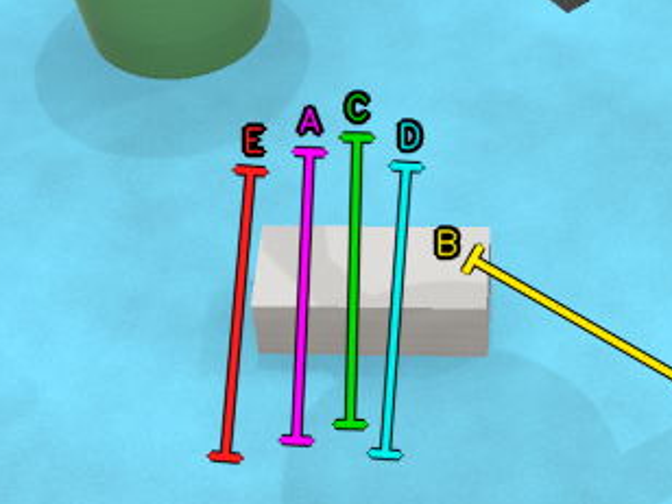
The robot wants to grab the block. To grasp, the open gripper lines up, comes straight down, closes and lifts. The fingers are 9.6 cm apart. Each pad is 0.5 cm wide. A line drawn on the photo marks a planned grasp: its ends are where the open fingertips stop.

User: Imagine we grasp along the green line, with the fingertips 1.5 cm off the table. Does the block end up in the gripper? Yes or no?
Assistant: Yes
